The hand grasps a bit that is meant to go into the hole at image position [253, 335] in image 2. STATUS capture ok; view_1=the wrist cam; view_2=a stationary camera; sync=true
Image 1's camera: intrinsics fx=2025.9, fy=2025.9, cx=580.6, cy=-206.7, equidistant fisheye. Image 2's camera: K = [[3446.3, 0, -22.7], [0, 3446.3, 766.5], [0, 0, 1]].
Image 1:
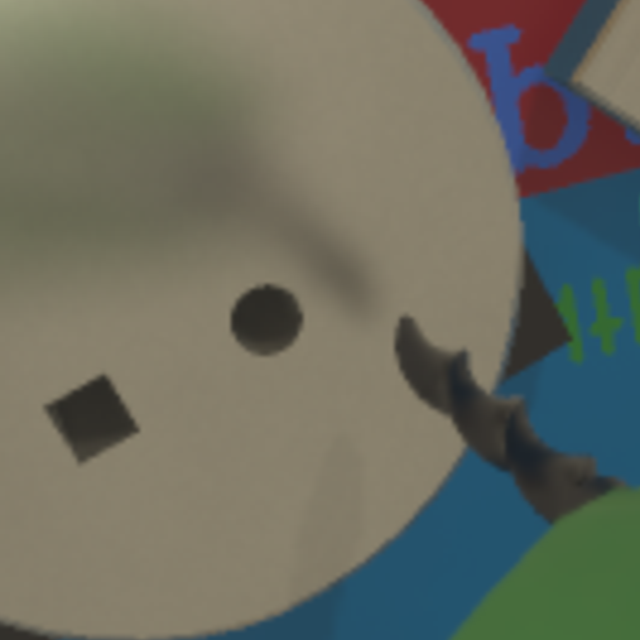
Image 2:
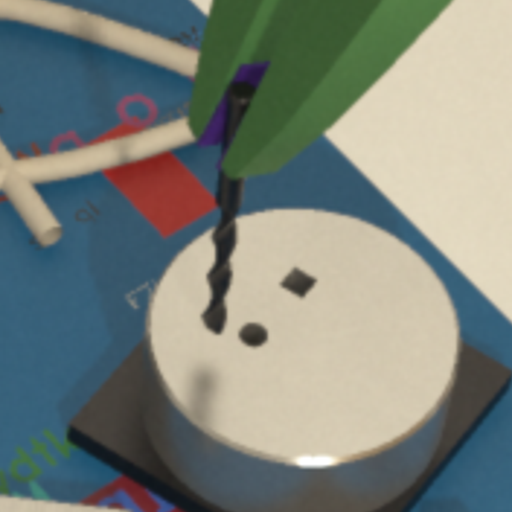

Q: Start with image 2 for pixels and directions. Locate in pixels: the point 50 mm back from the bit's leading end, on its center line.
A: [233, 160]
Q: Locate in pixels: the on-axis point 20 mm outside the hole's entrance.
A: [262, 272]
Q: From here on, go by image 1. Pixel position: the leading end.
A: [411, 344]
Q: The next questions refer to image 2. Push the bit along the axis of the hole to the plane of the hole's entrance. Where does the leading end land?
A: [209, 350]
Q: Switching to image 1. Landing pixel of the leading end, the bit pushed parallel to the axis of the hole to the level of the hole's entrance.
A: [383, 318]
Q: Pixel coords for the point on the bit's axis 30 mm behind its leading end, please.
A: [548, 469]
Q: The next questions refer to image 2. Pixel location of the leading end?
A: [212, 326]
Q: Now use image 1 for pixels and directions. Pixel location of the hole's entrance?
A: [266, 320]
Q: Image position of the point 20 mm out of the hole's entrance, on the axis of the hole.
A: [329, 394]
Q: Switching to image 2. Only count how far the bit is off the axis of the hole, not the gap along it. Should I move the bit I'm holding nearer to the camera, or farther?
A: I should move it farther.
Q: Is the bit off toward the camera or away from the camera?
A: toward the camera
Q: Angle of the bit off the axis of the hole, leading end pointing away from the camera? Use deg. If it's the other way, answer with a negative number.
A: 0
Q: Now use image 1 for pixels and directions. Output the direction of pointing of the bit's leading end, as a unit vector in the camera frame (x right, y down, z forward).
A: [-0.36, -0.01, 0.93]
